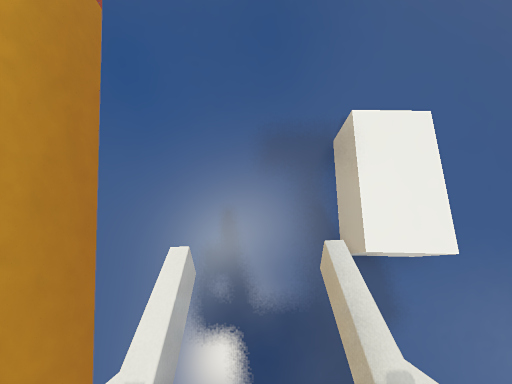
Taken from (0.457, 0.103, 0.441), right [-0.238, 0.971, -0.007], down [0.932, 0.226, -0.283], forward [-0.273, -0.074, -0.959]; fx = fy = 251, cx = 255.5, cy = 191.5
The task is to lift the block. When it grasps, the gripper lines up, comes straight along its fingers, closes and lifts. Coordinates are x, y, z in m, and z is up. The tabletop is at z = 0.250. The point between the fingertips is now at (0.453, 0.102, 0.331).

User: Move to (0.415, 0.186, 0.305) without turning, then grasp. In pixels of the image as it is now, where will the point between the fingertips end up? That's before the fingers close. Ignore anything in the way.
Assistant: (425, 226)

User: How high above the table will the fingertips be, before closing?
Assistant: 0.055 m

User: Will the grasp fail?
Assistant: Yes
